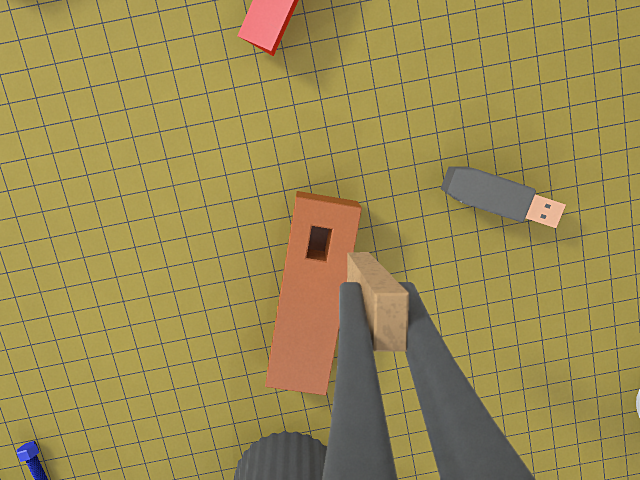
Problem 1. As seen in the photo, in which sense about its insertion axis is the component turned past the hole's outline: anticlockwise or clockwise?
anticlockwise
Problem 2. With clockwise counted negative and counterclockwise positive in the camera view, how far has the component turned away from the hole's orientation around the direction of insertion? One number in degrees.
+10°
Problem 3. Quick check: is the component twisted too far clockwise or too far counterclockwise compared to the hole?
counterclockwise
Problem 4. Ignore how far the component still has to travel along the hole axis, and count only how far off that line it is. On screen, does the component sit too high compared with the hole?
Yes
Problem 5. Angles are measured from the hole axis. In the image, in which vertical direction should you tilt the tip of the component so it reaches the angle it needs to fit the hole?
Up
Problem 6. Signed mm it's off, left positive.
-8.2 mm
